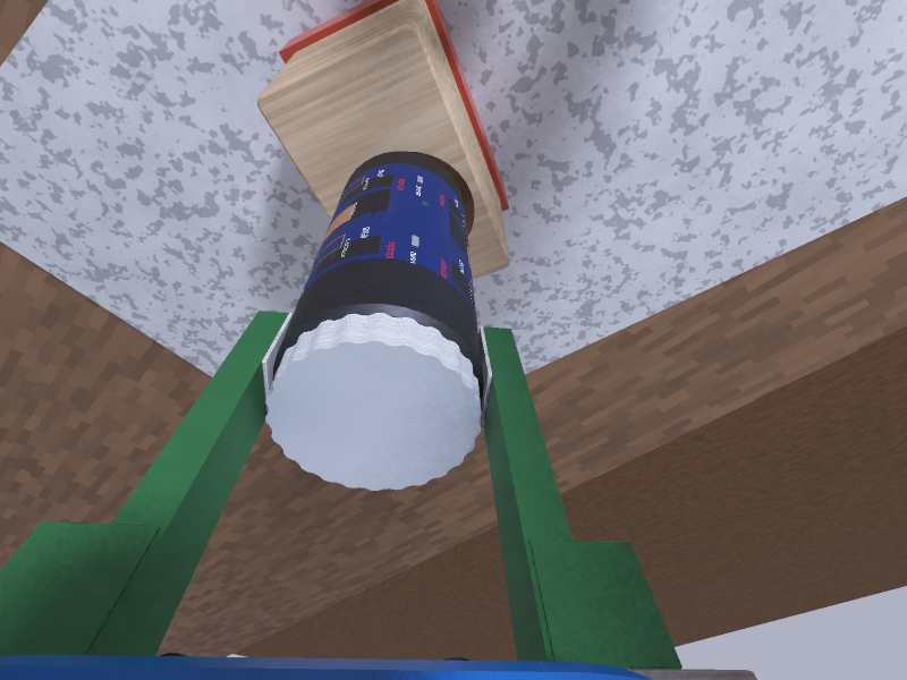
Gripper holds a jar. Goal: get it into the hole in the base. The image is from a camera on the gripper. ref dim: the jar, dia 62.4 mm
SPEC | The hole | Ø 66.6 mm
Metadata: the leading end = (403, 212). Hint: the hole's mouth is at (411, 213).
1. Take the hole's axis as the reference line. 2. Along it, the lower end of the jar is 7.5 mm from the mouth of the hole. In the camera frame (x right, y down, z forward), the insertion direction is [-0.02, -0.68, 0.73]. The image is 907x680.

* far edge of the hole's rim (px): (406, 265)

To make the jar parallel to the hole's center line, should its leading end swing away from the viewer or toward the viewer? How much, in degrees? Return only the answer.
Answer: 6 degrees toward

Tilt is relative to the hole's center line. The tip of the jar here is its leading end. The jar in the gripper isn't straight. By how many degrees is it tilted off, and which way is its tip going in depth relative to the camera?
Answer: 6°, tip away from the camera
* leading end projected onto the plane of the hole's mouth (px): (404, 204)
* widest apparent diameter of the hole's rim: 127 px
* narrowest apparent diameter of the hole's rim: 113 px
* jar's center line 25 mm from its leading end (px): (400, 233)
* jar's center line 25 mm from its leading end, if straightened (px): (400, 238)

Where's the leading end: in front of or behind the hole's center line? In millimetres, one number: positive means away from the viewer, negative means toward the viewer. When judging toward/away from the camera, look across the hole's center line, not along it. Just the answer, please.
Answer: -4.3

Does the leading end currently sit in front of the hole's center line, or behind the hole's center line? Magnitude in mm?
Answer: 4.3 mm in front
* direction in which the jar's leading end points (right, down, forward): [-0.03, -0.60, 0.80]
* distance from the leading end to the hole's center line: 6.1 mm
